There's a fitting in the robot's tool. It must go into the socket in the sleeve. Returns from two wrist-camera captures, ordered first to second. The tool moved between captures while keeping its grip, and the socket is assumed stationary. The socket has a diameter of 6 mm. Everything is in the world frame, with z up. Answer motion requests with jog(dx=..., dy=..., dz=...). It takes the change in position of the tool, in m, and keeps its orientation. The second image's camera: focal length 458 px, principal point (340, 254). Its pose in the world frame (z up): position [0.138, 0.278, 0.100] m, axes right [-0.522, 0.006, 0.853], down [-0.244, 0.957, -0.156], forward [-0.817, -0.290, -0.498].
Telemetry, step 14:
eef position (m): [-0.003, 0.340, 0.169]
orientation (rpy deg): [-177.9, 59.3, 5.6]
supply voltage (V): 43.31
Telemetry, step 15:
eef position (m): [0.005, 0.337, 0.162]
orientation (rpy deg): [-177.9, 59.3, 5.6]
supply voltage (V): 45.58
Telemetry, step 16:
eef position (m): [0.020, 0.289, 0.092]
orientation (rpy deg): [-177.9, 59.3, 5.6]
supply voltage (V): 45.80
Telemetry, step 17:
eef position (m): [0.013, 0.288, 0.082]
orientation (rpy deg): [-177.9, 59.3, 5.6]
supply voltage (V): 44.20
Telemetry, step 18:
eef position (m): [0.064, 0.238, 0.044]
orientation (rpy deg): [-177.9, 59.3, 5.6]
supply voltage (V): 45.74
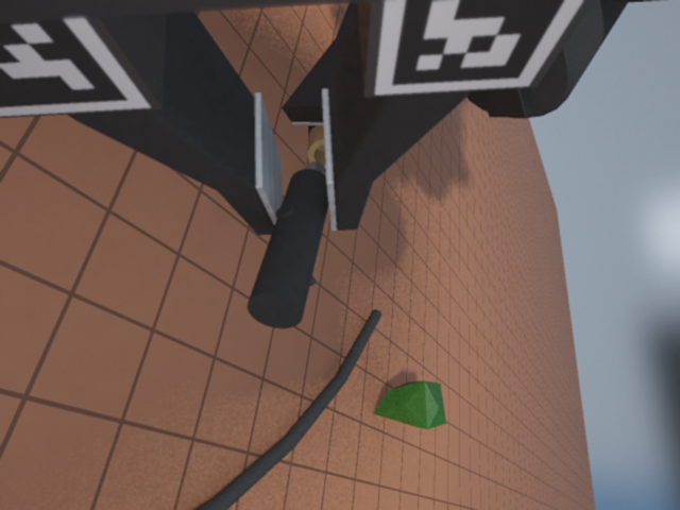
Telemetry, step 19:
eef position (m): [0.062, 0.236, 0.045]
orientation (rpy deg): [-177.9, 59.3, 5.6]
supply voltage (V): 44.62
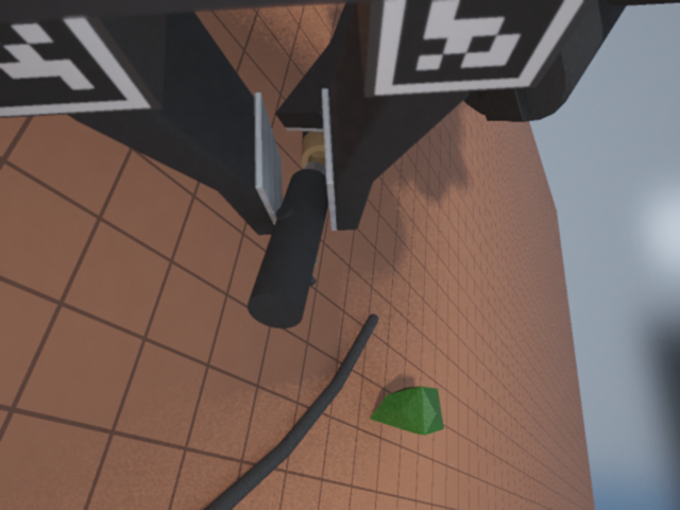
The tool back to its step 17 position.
jog(dx=-0.049, dy=0.052, dz=0.037)
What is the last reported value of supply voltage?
44.62 V
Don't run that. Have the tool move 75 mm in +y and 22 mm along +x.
jog(dx=0.022, dy=0.075, dz=0.000)
